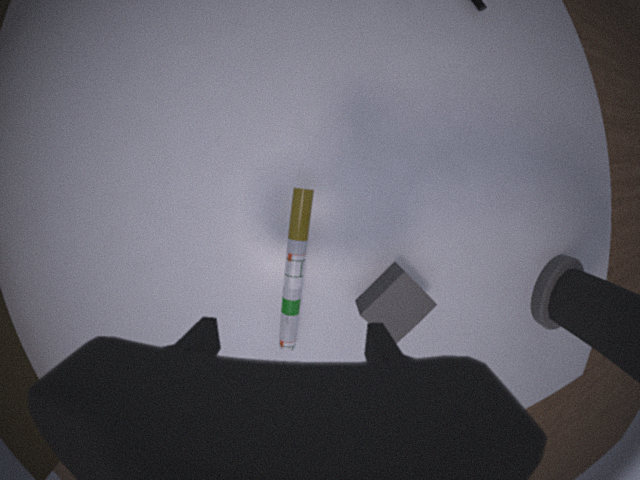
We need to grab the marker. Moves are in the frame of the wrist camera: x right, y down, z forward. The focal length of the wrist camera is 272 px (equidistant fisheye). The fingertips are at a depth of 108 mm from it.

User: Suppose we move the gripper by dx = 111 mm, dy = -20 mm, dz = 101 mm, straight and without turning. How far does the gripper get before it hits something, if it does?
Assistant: About 140 mm

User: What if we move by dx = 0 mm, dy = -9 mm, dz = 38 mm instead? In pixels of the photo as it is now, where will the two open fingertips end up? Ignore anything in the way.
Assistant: (241, 295) and (354, 298)

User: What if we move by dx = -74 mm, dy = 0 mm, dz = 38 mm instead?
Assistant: (137, 302) and (224, 312)
